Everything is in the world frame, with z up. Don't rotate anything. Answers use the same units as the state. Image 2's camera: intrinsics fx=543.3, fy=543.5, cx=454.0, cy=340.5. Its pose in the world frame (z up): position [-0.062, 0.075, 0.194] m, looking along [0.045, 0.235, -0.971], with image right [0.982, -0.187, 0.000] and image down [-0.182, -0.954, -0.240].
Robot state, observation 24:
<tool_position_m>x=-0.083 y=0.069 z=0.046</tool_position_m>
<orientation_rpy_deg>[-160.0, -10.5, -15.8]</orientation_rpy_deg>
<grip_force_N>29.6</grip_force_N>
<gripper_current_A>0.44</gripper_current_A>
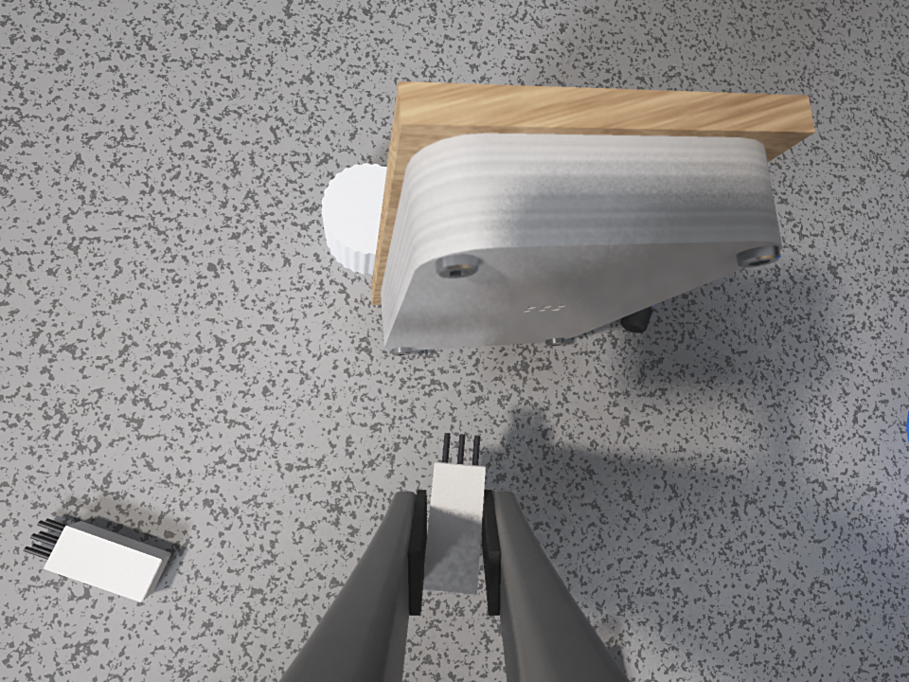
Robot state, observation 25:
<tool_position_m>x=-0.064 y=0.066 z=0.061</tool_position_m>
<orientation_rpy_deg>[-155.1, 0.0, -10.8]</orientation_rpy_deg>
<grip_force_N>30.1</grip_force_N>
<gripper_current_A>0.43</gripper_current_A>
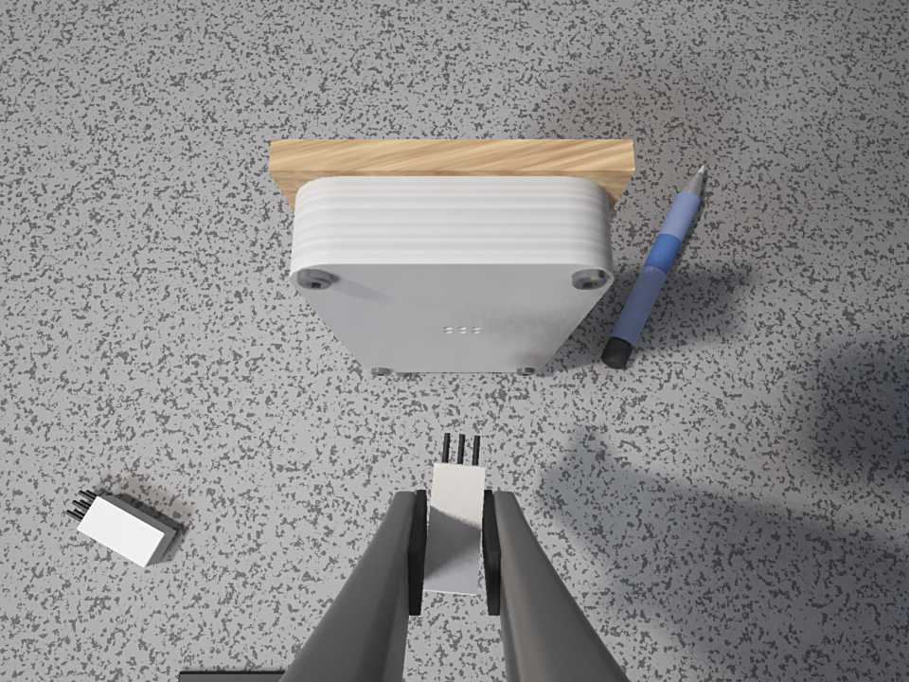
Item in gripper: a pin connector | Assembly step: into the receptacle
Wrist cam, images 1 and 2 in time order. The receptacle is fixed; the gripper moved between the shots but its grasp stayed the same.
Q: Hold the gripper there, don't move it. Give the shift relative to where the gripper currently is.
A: x=0.000 y=0.000 z=0.000

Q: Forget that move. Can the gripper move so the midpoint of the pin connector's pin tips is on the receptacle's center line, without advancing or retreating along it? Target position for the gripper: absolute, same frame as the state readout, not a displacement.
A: x=-0.064 y=0.066 z=0.061
